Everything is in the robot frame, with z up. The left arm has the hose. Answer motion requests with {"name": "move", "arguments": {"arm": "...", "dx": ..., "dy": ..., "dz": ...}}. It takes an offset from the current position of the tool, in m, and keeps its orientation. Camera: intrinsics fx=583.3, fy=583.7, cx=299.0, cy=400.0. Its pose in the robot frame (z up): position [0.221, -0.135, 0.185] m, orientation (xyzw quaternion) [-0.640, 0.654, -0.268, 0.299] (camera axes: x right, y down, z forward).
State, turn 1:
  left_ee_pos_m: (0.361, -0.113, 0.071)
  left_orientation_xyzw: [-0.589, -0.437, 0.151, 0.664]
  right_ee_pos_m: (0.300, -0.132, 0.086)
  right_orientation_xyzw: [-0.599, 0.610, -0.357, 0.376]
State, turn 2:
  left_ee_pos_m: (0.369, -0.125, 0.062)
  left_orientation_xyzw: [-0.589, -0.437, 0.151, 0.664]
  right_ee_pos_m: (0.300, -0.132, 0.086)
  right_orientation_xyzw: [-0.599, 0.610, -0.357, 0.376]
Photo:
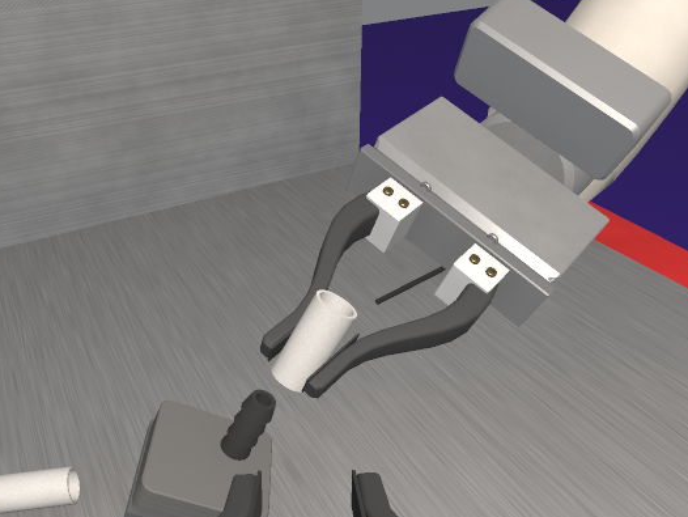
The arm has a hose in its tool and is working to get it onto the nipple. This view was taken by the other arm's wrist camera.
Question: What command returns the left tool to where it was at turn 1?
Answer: {"name": "move", "arguments": {"arm": "left", "dx": -0.008, "dy": 0.012, "dz": 0.009}}

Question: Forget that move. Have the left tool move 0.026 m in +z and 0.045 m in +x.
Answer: {"name": "move", "arguments": {"arm": "left", "dx": 0.045, "dy": 0.000, "dz": 0.026}}
